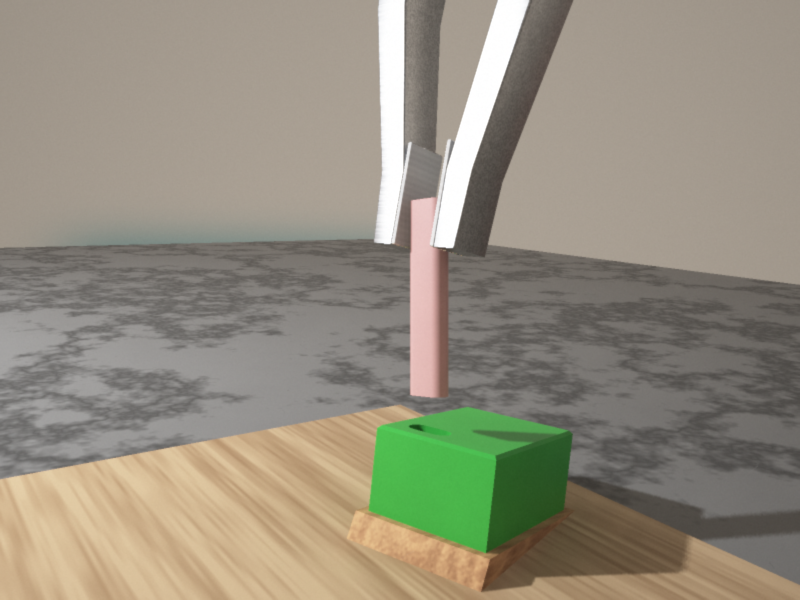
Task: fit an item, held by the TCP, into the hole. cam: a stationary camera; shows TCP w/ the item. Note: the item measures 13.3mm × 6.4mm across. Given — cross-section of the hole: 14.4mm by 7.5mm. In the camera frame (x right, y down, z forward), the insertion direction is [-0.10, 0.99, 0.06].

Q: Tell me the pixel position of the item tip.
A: (429, 395)

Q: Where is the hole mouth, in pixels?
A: (429, 429)

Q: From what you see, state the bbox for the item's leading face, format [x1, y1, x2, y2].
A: [410, 393, 448, 397]

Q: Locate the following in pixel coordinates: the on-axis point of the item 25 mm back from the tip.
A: (429, 313)

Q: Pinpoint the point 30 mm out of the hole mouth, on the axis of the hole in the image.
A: (440, 334)

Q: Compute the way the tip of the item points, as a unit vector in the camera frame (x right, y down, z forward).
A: [0.00, 1.00, -0.01]

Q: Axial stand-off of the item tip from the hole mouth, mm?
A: 11.1 mm

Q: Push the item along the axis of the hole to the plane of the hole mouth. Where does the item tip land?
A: (425, 430)

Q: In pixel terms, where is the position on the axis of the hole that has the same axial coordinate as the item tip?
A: (433, 394)

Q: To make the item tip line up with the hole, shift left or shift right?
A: right

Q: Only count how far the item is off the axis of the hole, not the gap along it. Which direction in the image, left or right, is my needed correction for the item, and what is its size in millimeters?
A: Right, 1.3 mm

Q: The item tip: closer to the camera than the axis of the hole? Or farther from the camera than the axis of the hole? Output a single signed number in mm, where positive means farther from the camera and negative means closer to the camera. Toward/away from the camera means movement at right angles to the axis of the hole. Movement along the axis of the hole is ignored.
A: -2.0

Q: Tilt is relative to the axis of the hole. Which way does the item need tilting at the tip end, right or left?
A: Left

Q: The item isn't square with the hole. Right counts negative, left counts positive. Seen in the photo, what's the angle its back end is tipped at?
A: 6°

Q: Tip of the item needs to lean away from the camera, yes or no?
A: Yes

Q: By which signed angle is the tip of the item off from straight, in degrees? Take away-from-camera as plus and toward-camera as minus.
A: -4°
